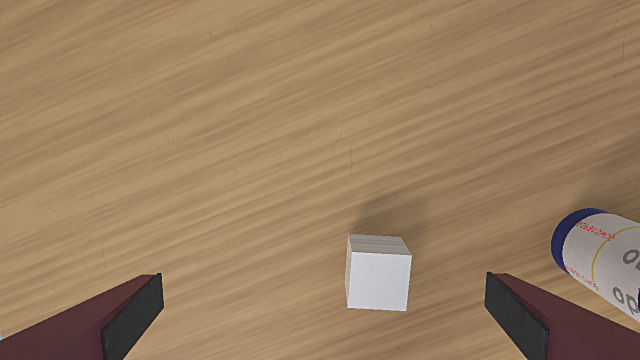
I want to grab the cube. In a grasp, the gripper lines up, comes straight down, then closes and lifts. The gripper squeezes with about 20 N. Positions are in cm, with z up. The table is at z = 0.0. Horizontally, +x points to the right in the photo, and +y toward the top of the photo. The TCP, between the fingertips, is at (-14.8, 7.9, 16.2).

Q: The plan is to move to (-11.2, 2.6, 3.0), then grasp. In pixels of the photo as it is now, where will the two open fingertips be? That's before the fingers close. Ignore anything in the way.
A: (297, 279) and (456, 278)

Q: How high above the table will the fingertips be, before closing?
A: 3.0 cm

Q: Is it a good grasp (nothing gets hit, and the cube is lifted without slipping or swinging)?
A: Yes.
